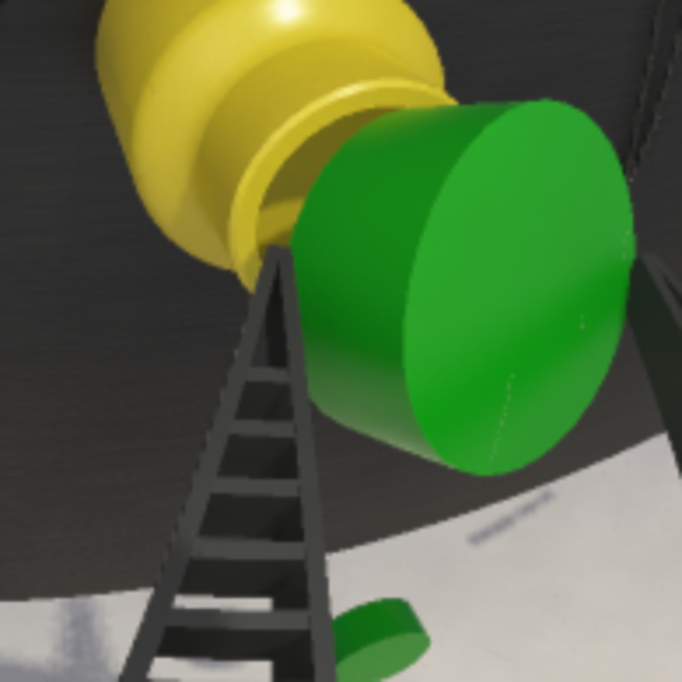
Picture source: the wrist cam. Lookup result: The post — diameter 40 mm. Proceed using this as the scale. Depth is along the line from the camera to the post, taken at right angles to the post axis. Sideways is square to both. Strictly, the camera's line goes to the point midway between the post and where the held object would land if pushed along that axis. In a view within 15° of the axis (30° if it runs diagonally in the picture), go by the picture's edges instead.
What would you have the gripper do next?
Tilt the grasped piece's rear end 27° to the left and 5° away from the viewer, pivoting on its leading end. Shift the grasped piece 4 mm toward the viewer. Then slide it straight on.

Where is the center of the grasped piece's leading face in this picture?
[415, 272]

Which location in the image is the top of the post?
[366, 212]

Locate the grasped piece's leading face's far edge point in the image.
[490, 349]

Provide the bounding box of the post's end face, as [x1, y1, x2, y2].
[236, 87, 481, 321]

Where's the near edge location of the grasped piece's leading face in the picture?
[319, 171]

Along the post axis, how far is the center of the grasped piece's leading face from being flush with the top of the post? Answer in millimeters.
12 mm

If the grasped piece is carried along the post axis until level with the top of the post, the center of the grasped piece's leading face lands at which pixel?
[376, 227]

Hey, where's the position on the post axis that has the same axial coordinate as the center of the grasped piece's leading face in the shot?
[405, 256]
